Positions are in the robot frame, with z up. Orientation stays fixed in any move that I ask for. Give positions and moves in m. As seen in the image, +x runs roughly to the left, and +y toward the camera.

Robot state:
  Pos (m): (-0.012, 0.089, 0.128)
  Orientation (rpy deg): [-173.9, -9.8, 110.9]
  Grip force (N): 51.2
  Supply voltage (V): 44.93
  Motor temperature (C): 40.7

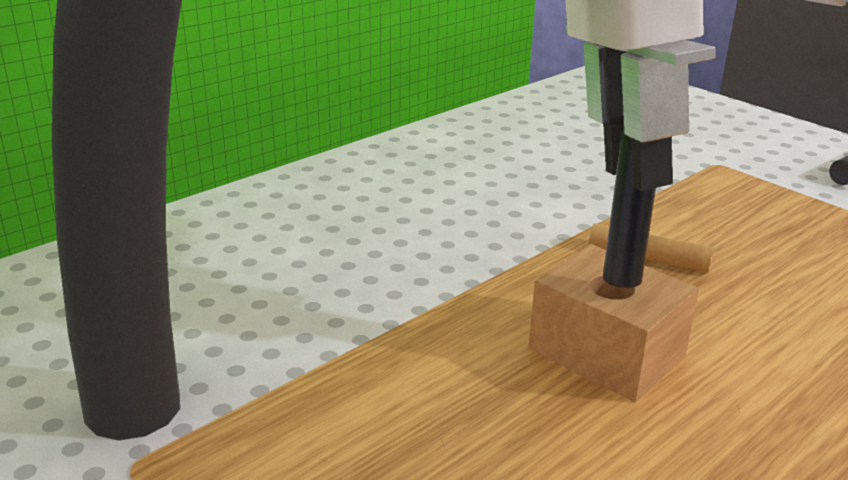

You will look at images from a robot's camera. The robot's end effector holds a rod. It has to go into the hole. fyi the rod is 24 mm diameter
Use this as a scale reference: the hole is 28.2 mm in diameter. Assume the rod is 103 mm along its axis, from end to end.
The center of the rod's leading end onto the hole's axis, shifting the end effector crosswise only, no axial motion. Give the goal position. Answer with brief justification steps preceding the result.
Now at (-0.012, 0.089, 0.128)
Move by (0.004, -0.009, 0.000)
x: -0.012 + 0.004 = -0.008
y: 0.089 - 0.009 = 0.080
z: 0.128 + 0.000 = 0.128
=> (-0.008, 0.080, 0.128)
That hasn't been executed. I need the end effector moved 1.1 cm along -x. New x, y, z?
(-0.023, 0.089, 0.128)
